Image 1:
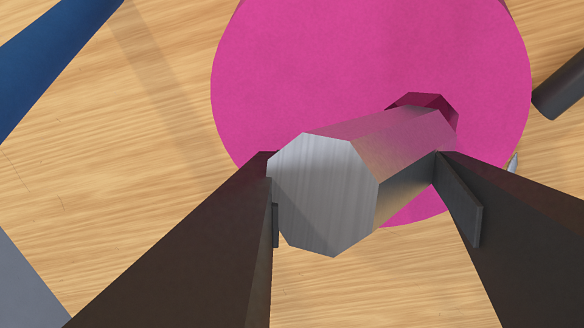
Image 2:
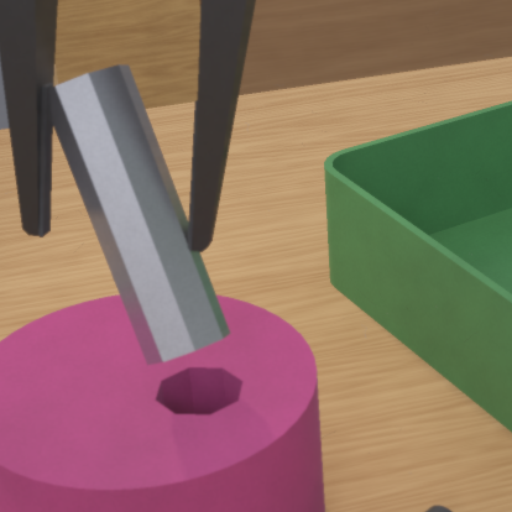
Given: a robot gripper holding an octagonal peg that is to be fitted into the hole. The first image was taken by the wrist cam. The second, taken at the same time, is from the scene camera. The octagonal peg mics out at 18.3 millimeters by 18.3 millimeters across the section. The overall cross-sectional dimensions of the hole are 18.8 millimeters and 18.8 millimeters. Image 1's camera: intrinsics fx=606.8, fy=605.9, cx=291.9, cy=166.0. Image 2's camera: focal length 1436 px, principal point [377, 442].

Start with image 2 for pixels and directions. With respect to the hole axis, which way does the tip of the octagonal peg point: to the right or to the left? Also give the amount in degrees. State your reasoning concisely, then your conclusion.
Tip at [189, 349]
50 mm back along its center line: [105, 132]
If it were straight, that would be at [164, 139]
The difference has a component of 59.6 px to the left
At about 4.85 px/mm, that's 59.6 / 4.85 = 12.3 mm
Its back end leans asin(12.3 / 50) = 14° that way, so its tip points to the right
Answer: 14° right
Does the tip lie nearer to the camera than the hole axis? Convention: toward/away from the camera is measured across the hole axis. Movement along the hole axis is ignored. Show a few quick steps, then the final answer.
Image 2: tip at [189, 349], hole at [199, 390]
Image 1: tip at [416, 144], hole at [419, 125]
Let g be the gap along the axis, d the offset away from image 2's camera, and s the offset to the right in image 2
s ≈ -1.1 mm
In image 2 it looks 9.4 mm out along the axis: 0.83 g + 0.56 d = 9.4
In image 1 it looks 4.5 mm out along the axis: 0.52 g - 0.85 d = 4.5
Solving: g = 10.5 mm, d = 1.2 mm
Answer: no
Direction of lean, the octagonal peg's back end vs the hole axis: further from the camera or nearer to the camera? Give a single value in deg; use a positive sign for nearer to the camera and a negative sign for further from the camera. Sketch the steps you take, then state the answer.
If it were straight, the octagonal peg would be seen about 58° from end-on
It's seen about 85° from end-on
Its back end leans 85 - 58 = 27° further from the camera, so its tip points nearer to the camera
Answer: -27
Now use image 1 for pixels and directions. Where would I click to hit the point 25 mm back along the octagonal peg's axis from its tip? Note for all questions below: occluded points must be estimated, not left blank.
[387, 159]
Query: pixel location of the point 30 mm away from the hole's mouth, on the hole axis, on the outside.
[427, 196]
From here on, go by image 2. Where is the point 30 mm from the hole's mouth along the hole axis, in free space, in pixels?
[185, 274]
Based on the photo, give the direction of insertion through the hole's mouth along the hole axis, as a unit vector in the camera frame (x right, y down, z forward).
[0.02, 0.80, 0.59]
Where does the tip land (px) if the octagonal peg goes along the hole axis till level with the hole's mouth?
[194, 388]
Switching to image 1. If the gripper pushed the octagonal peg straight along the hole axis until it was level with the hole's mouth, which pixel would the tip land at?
[414, 121]
